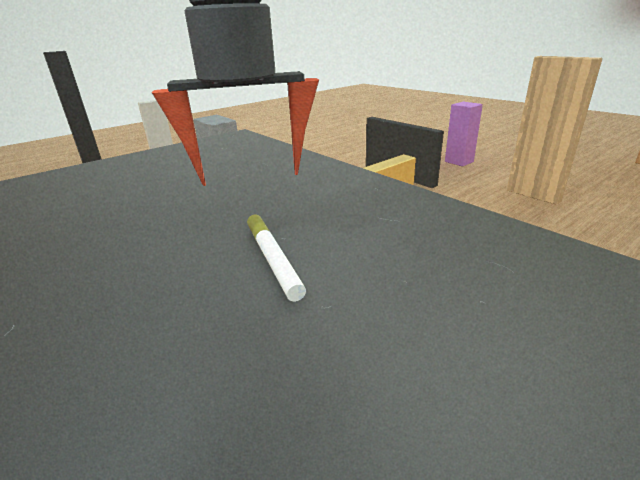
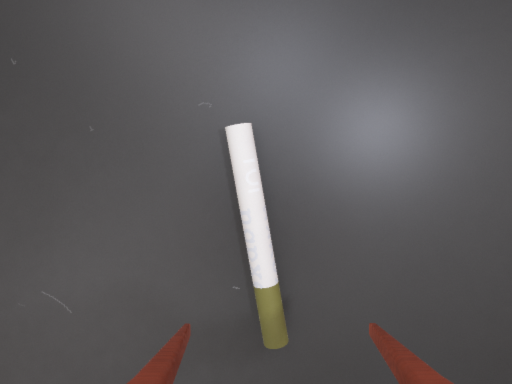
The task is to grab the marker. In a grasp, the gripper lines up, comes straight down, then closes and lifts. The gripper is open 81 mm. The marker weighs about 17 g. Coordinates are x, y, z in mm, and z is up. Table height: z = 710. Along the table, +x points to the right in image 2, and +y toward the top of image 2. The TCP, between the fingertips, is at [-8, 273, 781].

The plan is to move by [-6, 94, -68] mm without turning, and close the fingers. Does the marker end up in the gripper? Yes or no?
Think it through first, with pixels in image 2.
Open fingertips: [199, 129] and [330, 128]
Their height above the table: 3 mm
Way in: clear.
The fingers overlap it by 13 mm from their tips.
Width at the pads: 15 mm
Once gripped, the pads press on it head-on.
Weight: about 17 g
Center of mass: [257, 237], 69 mm horizontally from the middle of where it's gripped
The pads can hold that.
Answer: Yes

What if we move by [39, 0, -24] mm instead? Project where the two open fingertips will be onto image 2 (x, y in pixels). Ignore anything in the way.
[274, 306] and [429, 305]

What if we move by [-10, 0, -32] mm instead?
[182, 300] and [331, 299]

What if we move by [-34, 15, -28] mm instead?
[135, 276] and [288, 275]

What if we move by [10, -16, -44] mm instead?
[221, 317] and [360, 316]

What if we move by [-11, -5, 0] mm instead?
[167, 339] and [345, 338]

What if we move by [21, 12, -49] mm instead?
[241, 268] and [378, 268]

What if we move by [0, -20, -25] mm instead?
[200, 340] and [352, 339]

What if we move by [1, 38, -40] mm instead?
[205, 229] and [350, 228]
